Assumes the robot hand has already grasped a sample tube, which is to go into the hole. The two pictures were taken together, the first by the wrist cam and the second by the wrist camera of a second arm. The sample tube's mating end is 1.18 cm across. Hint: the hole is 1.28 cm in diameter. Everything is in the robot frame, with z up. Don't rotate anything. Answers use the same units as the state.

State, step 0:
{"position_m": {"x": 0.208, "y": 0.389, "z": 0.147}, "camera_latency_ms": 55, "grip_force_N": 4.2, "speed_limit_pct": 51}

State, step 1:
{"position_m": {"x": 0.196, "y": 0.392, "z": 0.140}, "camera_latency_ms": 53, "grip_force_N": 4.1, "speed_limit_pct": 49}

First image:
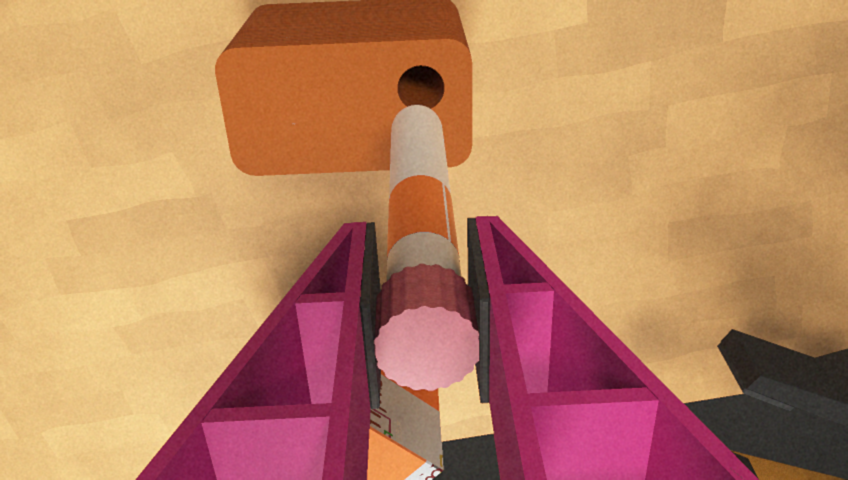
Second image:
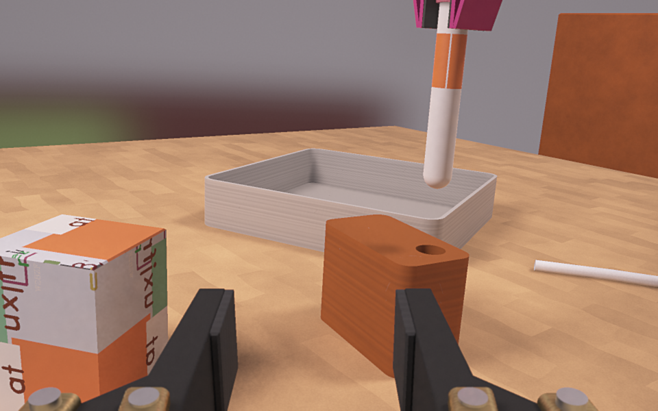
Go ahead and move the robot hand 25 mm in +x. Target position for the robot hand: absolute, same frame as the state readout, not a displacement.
{"x": 0.221, "y": 0.392, "z": 0.140}
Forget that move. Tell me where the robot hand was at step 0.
{"x": 0.208, "y": 0.389, "z": 0.147}
